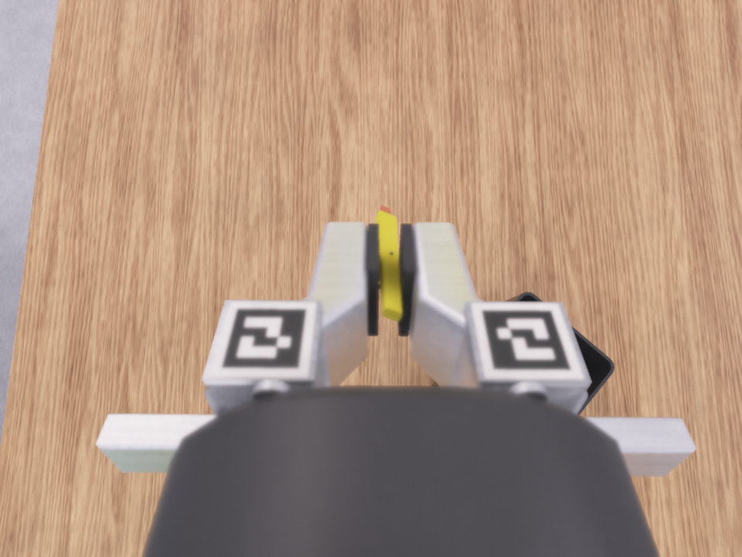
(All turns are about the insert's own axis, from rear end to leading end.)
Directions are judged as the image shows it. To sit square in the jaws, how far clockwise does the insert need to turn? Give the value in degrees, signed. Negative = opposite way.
-23

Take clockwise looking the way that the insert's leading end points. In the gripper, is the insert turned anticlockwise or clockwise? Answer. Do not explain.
clockwise

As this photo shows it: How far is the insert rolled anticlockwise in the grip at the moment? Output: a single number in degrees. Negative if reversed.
-23

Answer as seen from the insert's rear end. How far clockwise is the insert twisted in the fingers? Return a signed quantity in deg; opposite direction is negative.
23
